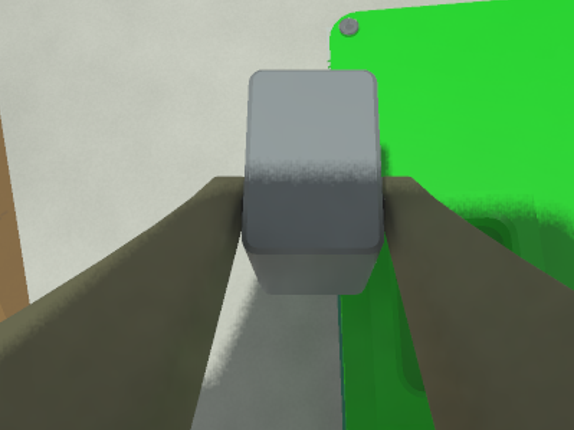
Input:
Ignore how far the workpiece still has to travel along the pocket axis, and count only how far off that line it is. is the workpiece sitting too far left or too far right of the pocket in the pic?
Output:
too far left
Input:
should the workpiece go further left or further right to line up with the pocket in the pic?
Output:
further right
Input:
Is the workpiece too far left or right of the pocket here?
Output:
left
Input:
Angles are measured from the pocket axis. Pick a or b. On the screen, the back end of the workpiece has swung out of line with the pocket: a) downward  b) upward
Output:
b
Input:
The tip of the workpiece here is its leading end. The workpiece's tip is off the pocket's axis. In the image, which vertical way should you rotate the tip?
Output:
Up
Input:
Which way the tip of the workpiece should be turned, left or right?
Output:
It should be turned to the right.
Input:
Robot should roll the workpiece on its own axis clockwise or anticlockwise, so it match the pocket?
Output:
anticlockwise
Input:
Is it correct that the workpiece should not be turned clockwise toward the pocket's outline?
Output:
Yes
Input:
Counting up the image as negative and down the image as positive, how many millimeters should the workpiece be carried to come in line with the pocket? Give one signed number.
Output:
+15 mm
